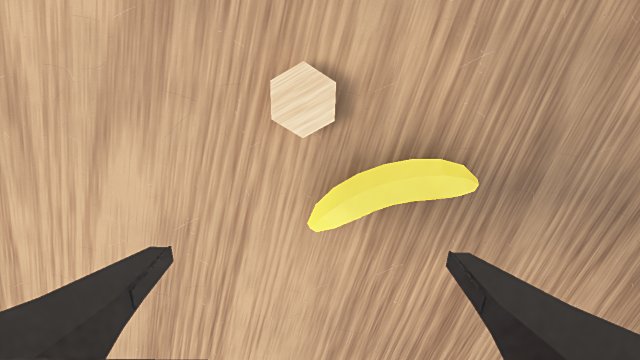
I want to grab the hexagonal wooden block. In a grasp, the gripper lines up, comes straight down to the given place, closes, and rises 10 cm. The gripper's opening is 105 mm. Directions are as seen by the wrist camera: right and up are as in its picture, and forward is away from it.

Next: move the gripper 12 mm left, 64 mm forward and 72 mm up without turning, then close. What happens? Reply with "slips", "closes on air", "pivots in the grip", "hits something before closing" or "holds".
holds

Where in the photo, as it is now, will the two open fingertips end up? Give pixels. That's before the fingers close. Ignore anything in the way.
[207, 106] and [380, 112]

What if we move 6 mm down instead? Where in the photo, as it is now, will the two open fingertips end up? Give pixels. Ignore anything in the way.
[172, 270] and [446, 275]

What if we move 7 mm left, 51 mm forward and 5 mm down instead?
[207, 238] and [394, 242]
